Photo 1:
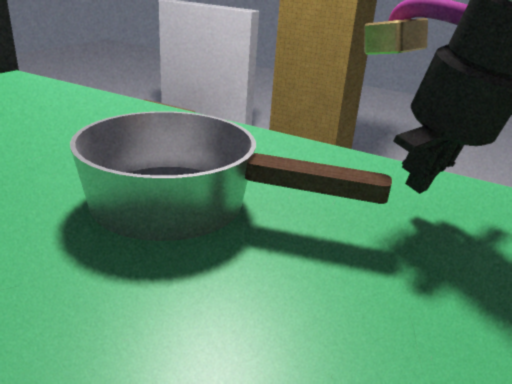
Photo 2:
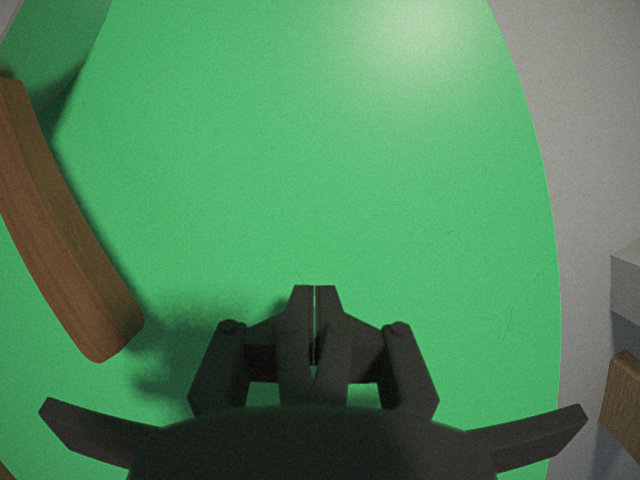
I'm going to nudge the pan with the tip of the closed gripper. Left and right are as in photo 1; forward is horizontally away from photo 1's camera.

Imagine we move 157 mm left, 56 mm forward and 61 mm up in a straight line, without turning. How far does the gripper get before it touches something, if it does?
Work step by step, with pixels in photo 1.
Path of the gripper's tip: (416, 186) to (232, 84)
Height above the table: 24 mm to 84 mm
Nothing is in the way.
Answer: All the way
